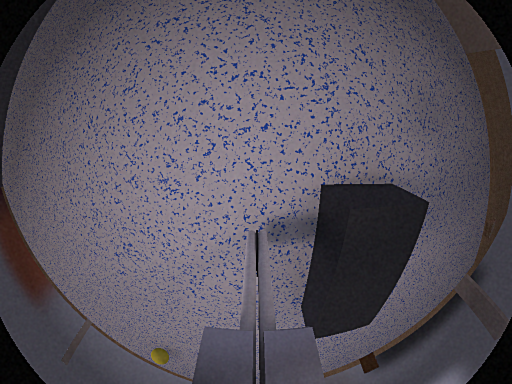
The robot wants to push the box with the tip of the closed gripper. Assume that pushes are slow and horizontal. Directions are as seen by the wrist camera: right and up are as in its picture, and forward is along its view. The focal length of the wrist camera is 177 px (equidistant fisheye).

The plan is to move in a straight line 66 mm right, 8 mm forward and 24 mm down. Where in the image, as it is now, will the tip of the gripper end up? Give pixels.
[335, 263]

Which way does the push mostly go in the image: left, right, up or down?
right

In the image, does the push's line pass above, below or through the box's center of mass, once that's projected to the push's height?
Through it

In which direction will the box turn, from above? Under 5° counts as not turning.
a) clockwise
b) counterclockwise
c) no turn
c
